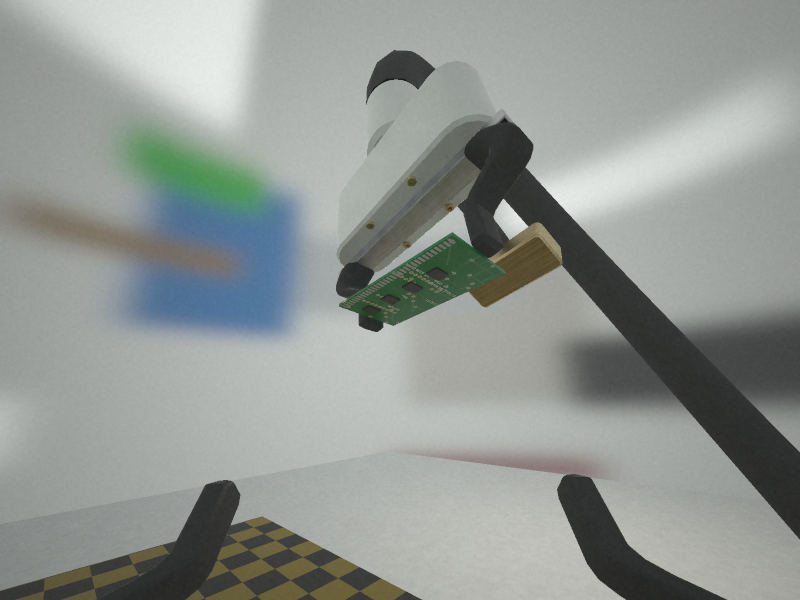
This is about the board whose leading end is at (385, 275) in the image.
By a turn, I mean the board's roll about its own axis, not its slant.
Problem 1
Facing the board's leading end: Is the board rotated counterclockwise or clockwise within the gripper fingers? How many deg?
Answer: 5 degrees clockwise
